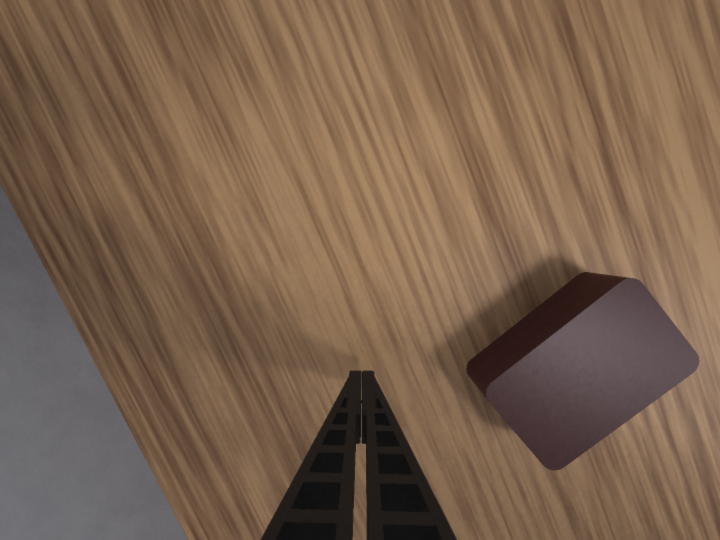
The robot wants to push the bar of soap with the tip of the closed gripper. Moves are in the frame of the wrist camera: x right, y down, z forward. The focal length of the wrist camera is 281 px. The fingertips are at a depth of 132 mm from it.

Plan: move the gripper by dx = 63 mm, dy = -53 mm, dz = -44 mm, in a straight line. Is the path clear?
Yes
